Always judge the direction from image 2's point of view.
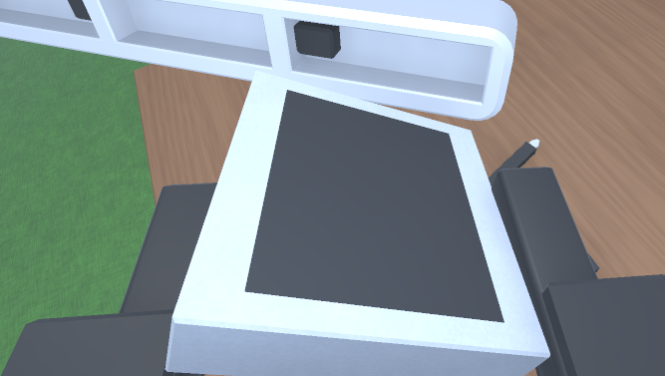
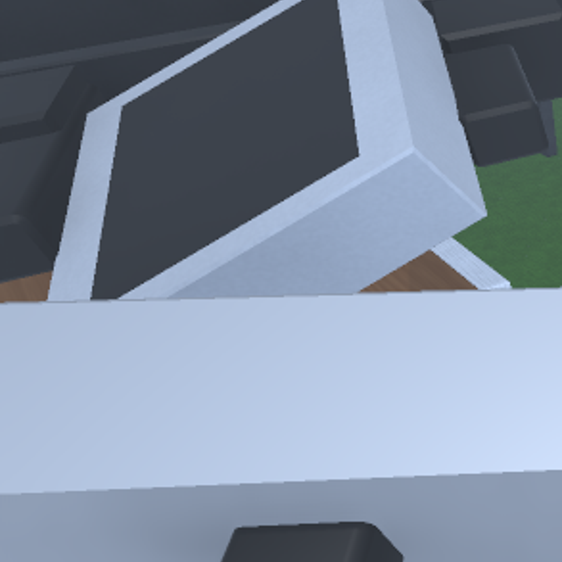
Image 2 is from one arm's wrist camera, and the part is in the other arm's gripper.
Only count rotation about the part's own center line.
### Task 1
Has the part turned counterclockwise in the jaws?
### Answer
yes

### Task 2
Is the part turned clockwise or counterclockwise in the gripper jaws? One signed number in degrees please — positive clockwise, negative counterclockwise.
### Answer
-20.9
